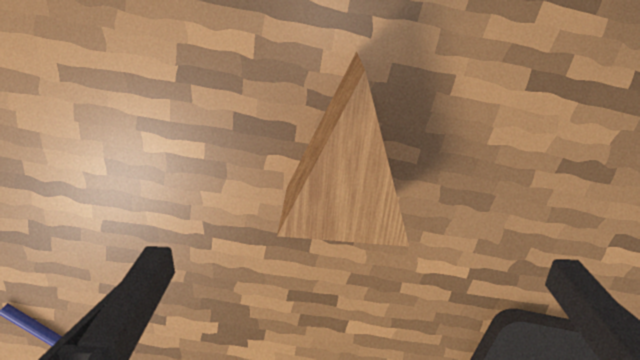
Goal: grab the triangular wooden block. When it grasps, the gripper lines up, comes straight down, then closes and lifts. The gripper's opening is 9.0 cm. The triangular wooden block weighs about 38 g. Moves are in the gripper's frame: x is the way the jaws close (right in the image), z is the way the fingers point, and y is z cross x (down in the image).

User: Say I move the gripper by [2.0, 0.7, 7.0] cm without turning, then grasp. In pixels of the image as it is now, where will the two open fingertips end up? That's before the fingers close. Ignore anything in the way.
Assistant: [284, 170] and [506, 177]

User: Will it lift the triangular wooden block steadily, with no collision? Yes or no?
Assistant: Yes

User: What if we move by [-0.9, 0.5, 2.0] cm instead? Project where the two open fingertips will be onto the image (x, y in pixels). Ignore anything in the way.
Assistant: [171, 231] and [479, 241]

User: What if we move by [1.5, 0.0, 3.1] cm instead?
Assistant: [256, 201] and [547, 210]

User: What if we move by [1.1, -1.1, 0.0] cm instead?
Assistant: [216, 221] and [609, 234]

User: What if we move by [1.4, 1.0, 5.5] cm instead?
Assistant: [263, 194] and [504, 201]

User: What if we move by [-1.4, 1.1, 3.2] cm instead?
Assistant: [167, 225] and [445, 234]

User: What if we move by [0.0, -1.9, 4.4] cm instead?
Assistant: [214, 128] and [495, 136]

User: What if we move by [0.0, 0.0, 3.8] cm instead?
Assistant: [214, 187] and [490, 196]
